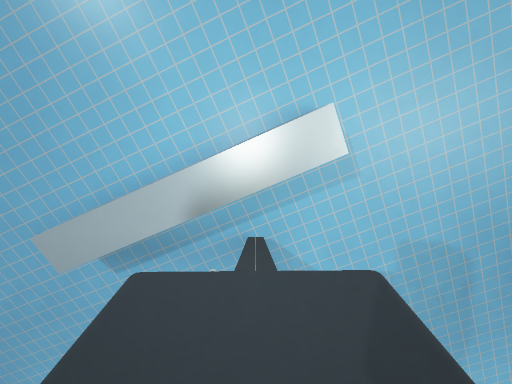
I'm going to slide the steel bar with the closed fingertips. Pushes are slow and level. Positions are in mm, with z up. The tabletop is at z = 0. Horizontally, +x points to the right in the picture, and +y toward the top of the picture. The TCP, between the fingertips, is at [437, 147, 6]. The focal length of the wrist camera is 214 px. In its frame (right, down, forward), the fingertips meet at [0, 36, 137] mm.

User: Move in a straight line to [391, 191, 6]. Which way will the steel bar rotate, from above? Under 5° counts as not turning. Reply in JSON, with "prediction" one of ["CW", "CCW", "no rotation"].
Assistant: {"prediction": "no rotation"}

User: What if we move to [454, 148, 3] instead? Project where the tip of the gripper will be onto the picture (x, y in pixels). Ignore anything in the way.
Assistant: [282, 244]

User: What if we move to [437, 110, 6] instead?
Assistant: [255, 295]
